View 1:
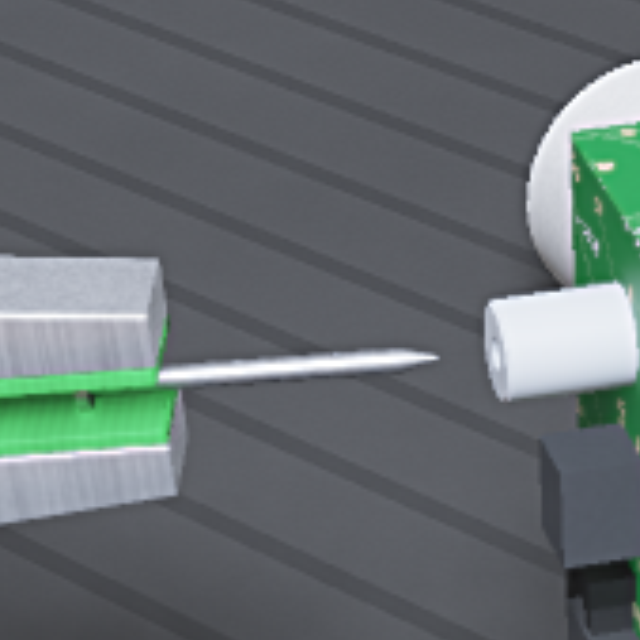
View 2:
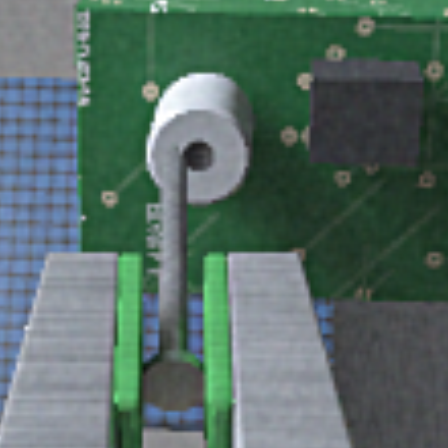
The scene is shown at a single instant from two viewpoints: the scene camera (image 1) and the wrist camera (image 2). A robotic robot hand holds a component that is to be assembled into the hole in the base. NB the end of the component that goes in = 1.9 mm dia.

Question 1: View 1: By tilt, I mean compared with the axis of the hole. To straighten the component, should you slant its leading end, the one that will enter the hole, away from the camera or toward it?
away
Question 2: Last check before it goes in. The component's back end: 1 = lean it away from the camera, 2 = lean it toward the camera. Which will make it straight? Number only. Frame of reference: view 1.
2
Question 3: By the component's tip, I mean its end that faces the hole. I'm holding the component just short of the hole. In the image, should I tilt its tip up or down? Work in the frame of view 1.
Up
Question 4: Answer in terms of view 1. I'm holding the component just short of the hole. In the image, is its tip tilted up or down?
Down
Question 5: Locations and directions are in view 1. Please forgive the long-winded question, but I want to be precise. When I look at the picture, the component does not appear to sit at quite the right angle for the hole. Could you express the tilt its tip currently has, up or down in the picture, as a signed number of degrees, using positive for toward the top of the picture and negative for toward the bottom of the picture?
-3.9°
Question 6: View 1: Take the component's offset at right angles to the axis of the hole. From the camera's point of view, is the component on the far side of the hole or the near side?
The near side
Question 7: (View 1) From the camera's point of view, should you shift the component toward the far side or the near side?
The far side
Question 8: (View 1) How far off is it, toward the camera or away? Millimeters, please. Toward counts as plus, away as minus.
+3.0 mm
